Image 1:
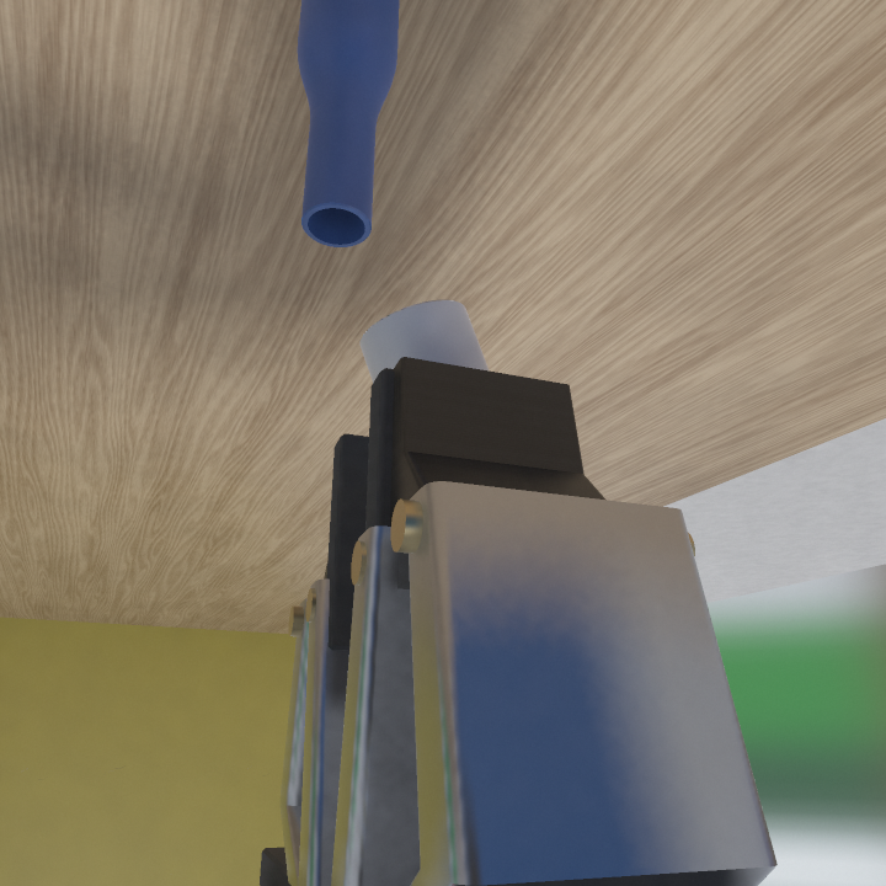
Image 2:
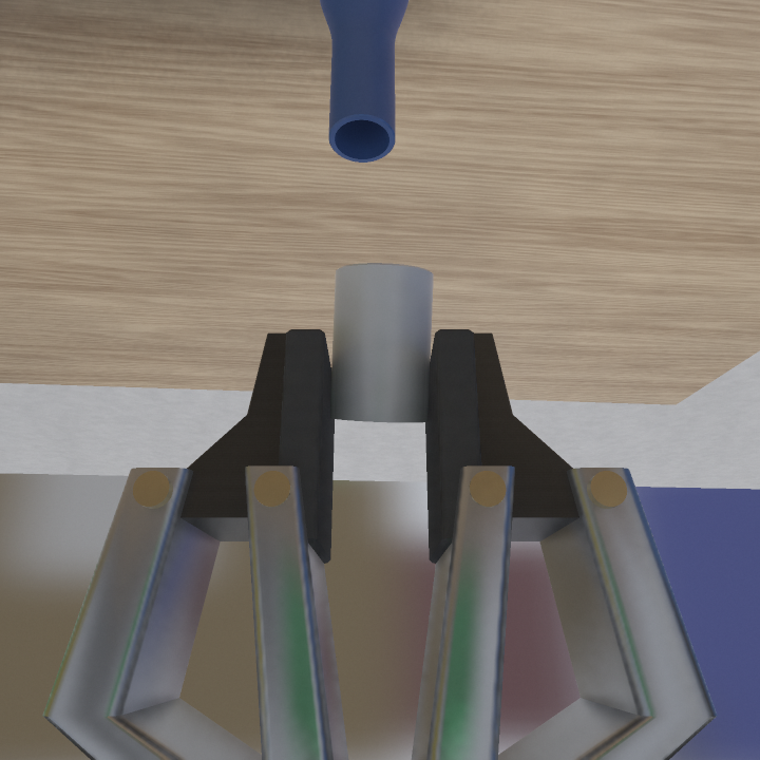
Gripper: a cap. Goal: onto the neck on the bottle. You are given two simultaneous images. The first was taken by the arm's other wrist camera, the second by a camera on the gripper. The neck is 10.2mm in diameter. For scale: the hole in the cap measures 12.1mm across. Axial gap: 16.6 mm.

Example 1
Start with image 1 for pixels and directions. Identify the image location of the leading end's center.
[412, 326]
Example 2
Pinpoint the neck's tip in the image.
[336, 227]
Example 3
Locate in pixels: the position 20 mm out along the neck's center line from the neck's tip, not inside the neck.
[328, 346]
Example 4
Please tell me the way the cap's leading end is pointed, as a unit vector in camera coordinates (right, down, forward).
[-0.33, -0.92, 0.20]
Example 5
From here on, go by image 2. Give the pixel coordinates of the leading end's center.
[384, 272]
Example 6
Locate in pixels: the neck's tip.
[362, 140]
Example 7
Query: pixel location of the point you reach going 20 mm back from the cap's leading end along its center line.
[379, 397]
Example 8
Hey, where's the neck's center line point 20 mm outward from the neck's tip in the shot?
[360, 252]
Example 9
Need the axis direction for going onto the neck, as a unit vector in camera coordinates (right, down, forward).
[0.00, -0.93, 0.37]
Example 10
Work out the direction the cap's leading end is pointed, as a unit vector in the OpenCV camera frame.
[0.04, -1.00, 0.01]
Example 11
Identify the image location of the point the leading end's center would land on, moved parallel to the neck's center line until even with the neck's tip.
[384, 186]
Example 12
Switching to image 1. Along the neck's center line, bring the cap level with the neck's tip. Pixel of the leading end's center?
[414, 228]
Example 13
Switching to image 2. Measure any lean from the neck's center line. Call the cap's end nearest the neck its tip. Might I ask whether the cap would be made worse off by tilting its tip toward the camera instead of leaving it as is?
Yes
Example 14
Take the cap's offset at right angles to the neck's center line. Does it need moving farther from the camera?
No.
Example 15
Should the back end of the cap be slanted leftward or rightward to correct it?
It should be slanted rightward.
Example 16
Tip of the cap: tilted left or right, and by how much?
Right by 2°
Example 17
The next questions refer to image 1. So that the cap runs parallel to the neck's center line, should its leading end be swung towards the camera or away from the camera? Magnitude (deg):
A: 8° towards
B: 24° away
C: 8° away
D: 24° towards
C
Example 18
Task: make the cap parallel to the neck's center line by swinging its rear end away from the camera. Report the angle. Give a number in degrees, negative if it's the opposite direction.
-8
